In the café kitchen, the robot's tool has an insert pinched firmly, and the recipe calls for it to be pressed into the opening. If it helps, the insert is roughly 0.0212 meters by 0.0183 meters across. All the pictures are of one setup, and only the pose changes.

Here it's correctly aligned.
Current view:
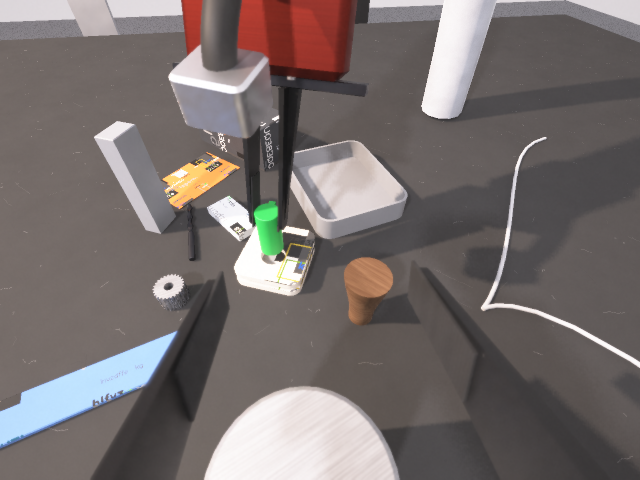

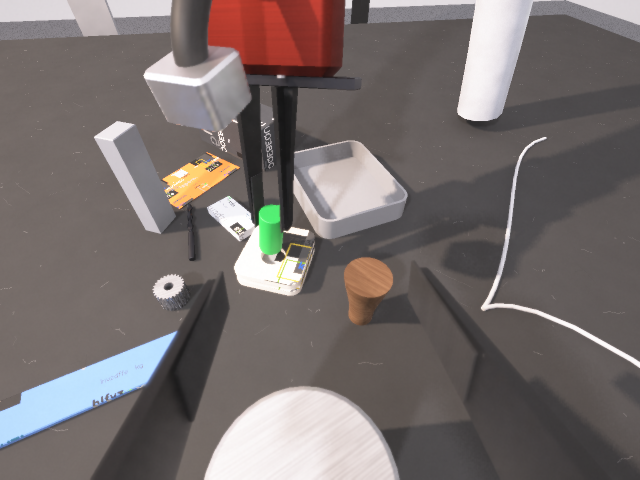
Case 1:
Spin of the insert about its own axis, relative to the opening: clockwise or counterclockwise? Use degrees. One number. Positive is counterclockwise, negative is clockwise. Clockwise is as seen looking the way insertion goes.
-21
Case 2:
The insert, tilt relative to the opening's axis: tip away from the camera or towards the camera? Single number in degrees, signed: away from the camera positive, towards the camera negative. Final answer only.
5
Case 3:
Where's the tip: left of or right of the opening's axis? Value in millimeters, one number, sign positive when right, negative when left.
-1.1
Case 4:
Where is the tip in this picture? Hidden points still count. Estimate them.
(270, 245)
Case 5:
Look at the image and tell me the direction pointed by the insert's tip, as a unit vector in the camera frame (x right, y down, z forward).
[-0.15, 0.61, 0.78]

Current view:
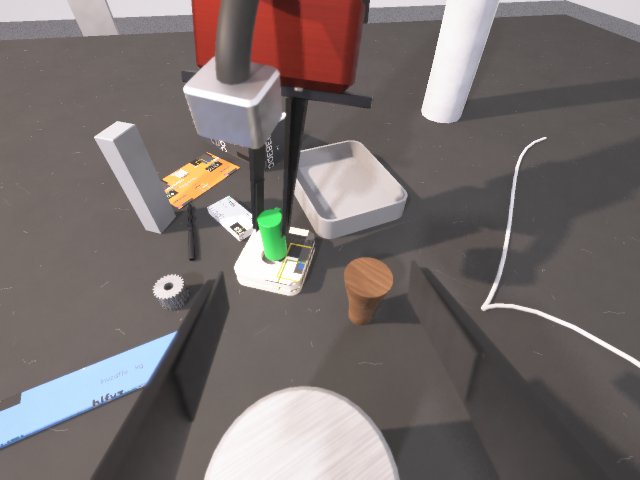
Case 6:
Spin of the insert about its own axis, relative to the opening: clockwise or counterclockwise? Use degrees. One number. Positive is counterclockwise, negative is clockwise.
-12
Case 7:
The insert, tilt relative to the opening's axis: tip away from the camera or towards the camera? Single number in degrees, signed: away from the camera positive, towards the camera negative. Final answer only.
0
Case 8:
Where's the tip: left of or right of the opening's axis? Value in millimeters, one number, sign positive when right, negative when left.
2.4
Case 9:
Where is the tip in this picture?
(275, 252)
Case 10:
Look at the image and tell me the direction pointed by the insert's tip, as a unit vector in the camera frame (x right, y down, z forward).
[0.01, 0.67, 0.75]
